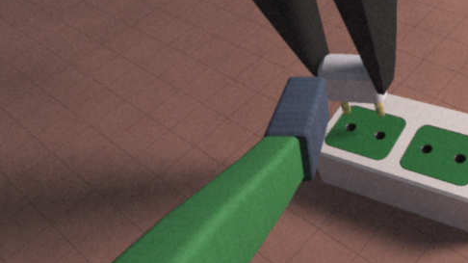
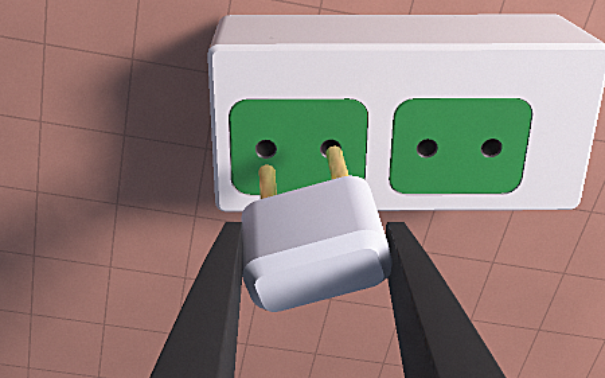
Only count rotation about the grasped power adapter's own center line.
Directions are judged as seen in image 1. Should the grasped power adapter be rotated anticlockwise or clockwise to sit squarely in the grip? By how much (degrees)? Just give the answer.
clockwise, 16°
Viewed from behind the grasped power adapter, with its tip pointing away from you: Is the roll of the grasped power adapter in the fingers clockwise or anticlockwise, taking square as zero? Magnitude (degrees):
anticlockwise, 16°
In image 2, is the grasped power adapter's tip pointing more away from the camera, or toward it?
away
